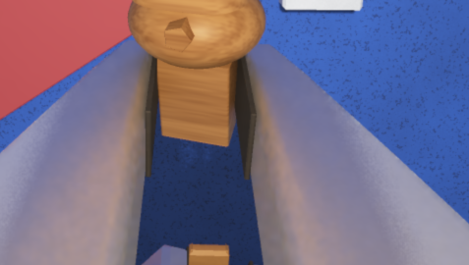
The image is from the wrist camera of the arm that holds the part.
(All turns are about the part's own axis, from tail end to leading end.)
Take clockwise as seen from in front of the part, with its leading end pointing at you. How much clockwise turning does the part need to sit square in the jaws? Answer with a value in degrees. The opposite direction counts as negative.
15
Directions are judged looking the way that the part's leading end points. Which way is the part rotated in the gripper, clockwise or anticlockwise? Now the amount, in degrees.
15° clockwise
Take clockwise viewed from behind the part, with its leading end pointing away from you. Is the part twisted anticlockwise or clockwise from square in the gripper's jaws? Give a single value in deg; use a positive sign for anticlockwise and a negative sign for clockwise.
-15
